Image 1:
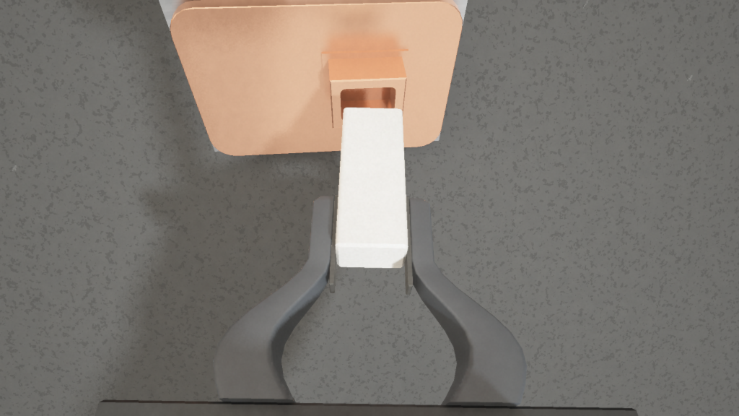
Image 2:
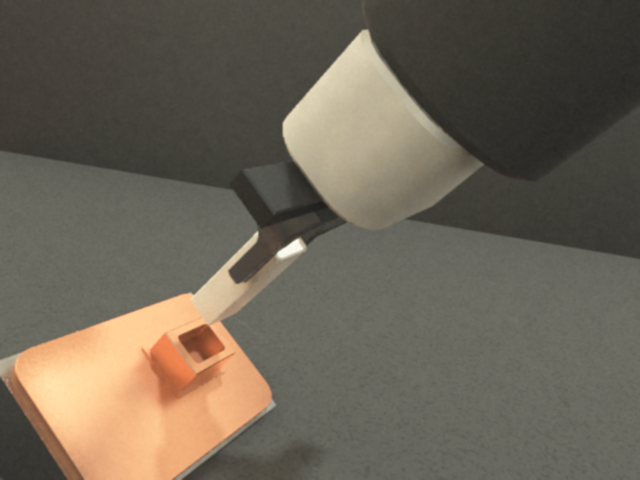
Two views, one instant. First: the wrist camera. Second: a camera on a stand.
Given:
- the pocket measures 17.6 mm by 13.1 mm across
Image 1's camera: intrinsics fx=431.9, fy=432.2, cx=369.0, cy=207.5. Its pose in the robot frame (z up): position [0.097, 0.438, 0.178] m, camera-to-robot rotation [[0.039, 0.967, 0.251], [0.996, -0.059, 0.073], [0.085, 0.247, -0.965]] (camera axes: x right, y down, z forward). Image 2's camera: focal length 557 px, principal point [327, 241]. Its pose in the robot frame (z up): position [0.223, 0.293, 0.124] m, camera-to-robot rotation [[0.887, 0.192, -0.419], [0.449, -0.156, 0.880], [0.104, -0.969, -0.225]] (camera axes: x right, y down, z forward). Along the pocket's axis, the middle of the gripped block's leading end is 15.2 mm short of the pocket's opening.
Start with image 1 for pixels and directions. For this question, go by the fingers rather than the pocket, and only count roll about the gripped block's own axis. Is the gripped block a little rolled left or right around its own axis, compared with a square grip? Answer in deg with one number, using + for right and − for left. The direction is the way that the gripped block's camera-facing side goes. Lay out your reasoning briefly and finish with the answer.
Across its tip, its midline runs from [346, 121] to [398, 122]
Square in the fingers, that would run from [346, 121] to [398, 122]
So it's rolled about 0°
=> 0

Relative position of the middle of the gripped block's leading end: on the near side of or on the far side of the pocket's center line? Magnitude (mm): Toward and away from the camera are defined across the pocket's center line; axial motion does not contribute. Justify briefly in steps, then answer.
Image 1: tip at [372, 121], pocket at [367, 104]
Image 2: tip at [214, 306], pocket at [202, 342]
Let g be the gap along the axis, d the offset away from image 1's camera, and s the offset to the right in image 1
s ≈ 0.6 mm
In image 1 it looks 4.9 mm out along the axis: 0.64 g + 0.77 d = 4.9
In image 2 it looks -6.1 mm across the axis (right is positive): 0.99 d + 0.12 s = -6.1
Solving: g = 15.2 mm, d = -6.2 mm
=> 6.2 mm to the near side

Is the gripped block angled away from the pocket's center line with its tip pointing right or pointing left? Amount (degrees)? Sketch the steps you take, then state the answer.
Tip at [372, 121]
30 mm back along its center line: [371, 208]
If it were straight, that would be at [383, 202]
The difference has a component of 13.0 px left
At about 3.97 px/mm, that's 13.0 / 3.97 = 3.3 mm
Its tail end leans asin(3.3 / 30) = 6° that way, so its tip points right
=> 6° right

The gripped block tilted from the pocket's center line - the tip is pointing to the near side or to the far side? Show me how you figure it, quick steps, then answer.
Tip at [372, 121]
30 mm back along its center line: [371, 208]
If it were straight, that would be at [383, 202]
The difference has a component of 4.8 px to the far side
At about 2.4 px/mm, that's 4.8 / 2.4 = 2.0 mm
Its tail end leans asin(2.0 / 30) = 4° that way, so its tip points to the near side
=> near side
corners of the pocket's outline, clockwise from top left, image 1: [340, 89], [396, 87], [393, 119], [341, 121]
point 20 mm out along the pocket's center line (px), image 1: [373, 148]
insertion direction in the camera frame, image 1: [-0.09, -0.79, 0.60]
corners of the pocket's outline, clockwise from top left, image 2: [176, 336], [206, 322], [226, 348], [197, 364]
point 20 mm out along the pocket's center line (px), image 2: [231, 311]
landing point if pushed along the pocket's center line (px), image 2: [192, 330]
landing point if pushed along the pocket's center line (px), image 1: [367, 88]

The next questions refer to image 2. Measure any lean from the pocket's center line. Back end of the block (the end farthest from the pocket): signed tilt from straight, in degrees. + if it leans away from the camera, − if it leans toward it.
-7°

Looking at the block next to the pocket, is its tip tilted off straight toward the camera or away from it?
Its tip is tilted off away from the camera.

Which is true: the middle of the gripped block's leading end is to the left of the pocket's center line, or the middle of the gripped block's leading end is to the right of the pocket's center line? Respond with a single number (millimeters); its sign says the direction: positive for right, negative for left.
-6.1
